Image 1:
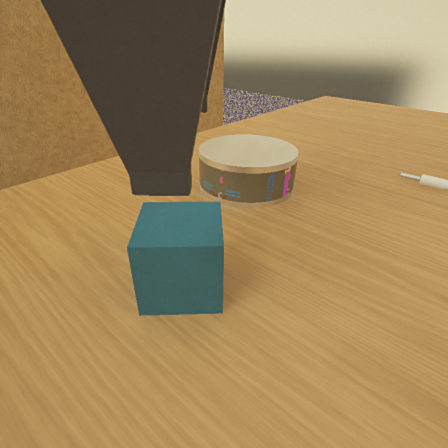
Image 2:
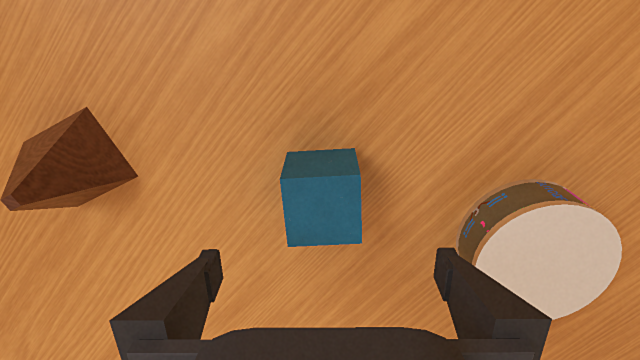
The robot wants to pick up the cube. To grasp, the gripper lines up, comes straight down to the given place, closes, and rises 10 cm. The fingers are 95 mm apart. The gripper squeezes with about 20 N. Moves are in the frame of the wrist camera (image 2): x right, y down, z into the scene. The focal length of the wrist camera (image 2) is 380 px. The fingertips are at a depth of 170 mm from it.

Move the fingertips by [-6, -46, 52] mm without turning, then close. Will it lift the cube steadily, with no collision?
Yes

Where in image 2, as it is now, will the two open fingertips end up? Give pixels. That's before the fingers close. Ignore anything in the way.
[233, 165] and [396, 164]
